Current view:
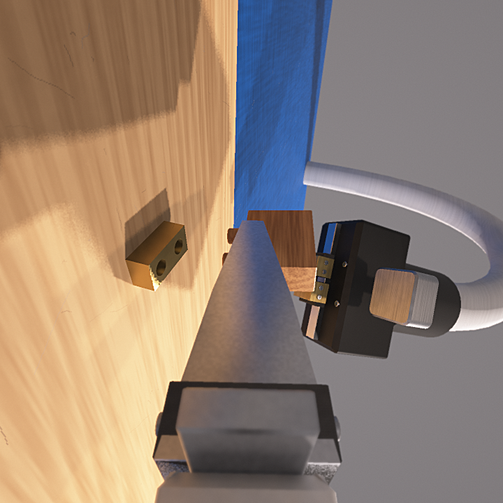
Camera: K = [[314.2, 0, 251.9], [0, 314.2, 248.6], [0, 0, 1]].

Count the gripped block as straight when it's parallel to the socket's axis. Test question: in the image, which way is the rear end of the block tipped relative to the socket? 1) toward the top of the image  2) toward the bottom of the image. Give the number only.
1

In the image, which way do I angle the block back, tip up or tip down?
Tip up

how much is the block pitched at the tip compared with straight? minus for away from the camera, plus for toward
+7°

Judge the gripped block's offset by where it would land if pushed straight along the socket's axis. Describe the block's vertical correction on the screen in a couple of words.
Move it down
